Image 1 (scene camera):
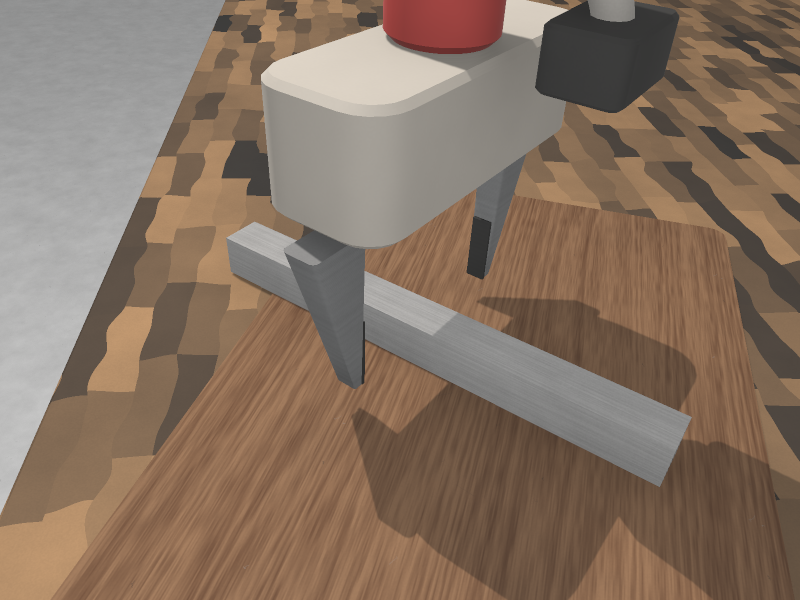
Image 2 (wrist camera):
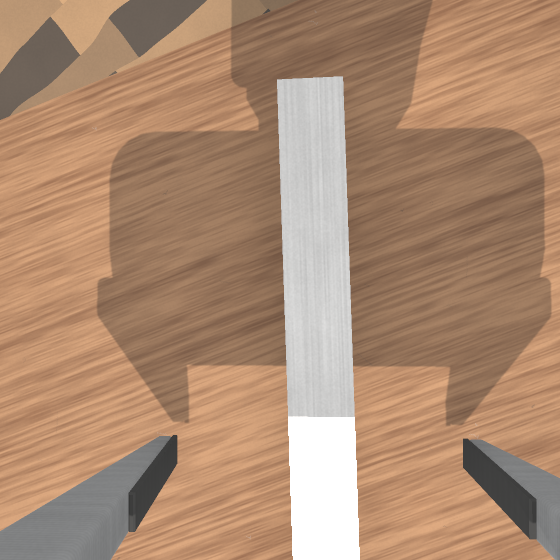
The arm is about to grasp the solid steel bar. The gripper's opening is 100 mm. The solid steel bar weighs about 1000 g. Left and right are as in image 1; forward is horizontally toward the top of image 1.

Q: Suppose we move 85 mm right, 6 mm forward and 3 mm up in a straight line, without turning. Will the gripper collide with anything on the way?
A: Yes.
